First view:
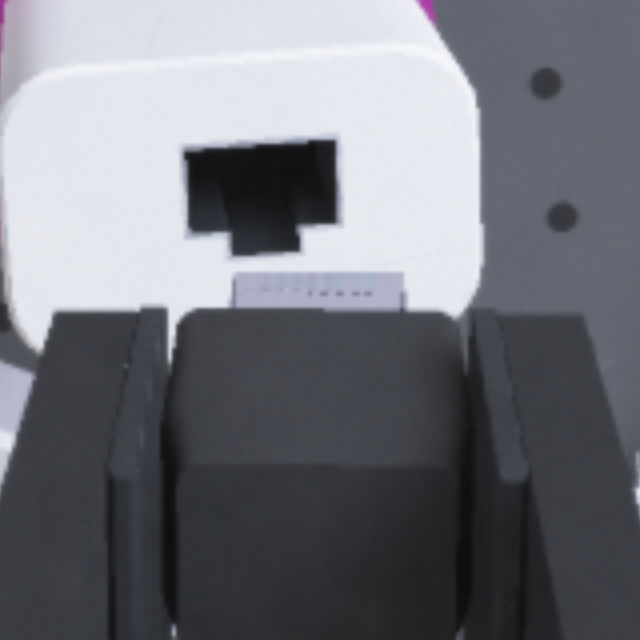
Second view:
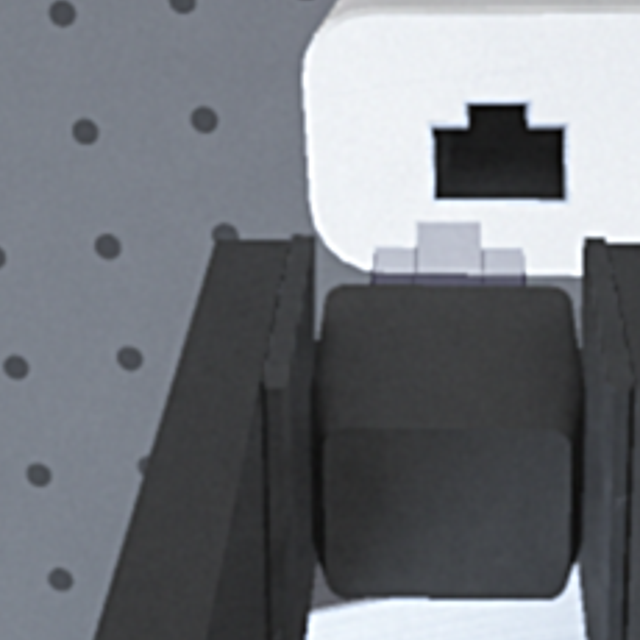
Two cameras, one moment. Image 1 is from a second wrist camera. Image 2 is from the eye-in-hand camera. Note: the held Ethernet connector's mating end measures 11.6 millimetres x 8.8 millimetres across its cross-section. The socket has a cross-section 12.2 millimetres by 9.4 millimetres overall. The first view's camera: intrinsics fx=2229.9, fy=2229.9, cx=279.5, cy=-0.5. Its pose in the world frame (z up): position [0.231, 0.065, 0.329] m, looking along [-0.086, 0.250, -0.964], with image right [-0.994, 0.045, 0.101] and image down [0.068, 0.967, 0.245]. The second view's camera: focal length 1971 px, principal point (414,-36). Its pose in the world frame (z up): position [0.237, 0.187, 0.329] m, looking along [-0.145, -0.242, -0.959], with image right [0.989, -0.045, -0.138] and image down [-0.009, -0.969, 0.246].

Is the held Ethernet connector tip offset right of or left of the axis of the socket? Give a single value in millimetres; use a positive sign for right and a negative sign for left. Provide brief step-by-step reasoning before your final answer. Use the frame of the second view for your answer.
Tip at (448,285), socket at (499,163)
Gap along the axis ≈ 27.7 mm
Pushed straight in, it lands at (485,164)
Its miss has a component of 13.3 px left
Scale that way ≈ 10.91 px/mm
Offset = 13.3 / 10.91 = 1.2 mm
So: -1.2

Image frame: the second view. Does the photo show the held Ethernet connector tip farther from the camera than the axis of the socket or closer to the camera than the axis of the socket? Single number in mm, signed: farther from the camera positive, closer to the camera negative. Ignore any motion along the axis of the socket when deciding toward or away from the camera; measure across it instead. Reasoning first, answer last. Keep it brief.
The second view: tip at (448,285), socket at (499,163)
The first view: tip at (318,315), socket at (262,186)
Let g be the gap along the axis, d the offset away from the second view's camera, and s the offset to the right in the second view
s ≈ -1.2 mm
In the second view it looks 10.2 mm out along the axis: 0.35 g + 0.93 d + 0.01 s = 10.2
In the first view it looks 9.6 mm out along the axis: 0.34 g - 0.82 d - 0.47 s = 9.6
Solving: g = 27.8 mm, d = 0.5 mm
So: 0.5

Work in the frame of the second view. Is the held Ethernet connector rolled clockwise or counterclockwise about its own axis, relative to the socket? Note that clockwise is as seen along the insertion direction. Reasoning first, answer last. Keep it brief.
Across its tip, its midline runs from (374,284) to (522,286)
Matched to the socket, that would run from (374,287) to (522,282)
So it's rolled about 3° clockwise
So: Clockwise

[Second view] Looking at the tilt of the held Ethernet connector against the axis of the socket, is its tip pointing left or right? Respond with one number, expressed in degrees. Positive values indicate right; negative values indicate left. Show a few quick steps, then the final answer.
Tip at (448,285)
30 mm back along its center line: (447,476)
If it were straight, that would be at (391,474)
The difference has a component of 54.4 px right
At about 15.74 px/mm, that's 54.4 / 15.74 = 3.5 mm
Its rear end leans asin(3.5 / 30) = 7° that way, so its tip points left
So: -7

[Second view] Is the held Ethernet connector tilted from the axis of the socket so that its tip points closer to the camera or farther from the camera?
Farther

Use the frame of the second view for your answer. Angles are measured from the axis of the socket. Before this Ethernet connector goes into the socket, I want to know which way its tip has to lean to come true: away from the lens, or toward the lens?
Toward the lens

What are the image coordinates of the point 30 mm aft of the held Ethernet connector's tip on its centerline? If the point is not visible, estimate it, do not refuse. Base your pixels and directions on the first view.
(317,521)

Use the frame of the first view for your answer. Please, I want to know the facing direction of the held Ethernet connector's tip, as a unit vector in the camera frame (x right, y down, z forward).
[0.02, -0.25, 0.97]

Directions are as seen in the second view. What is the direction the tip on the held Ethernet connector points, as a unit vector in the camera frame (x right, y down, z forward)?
[0.02, -0.25, 0.97]

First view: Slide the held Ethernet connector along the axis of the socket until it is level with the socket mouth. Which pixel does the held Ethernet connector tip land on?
(278,184)
